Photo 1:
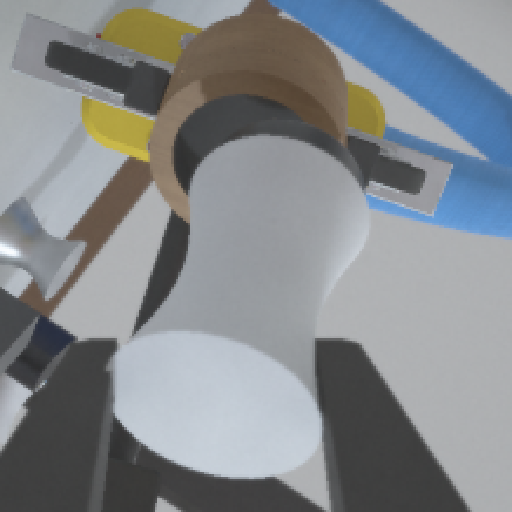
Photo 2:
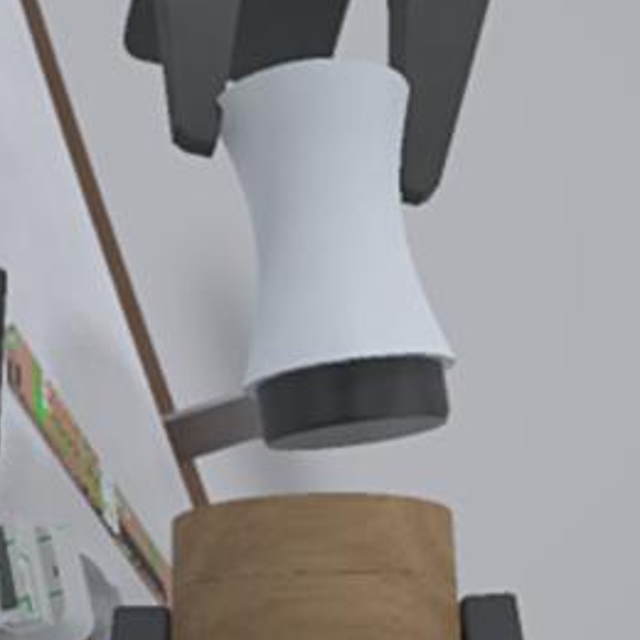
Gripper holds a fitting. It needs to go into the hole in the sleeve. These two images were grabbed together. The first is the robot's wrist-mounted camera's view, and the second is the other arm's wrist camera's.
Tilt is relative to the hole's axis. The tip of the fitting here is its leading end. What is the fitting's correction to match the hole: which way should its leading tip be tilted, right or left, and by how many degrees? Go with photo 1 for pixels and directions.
Left, 7 degrees

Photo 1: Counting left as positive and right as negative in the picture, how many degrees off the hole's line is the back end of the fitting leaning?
7°

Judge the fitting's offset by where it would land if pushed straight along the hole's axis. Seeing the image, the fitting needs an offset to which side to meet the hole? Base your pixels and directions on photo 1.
The left

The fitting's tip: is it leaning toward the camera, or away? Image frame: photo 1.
toward

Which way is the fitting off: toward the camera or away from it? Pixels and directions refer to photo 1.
Toward the camera, 5.4 mm.

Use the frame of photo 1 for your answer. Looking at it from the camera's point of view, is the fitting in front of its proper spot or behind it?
front
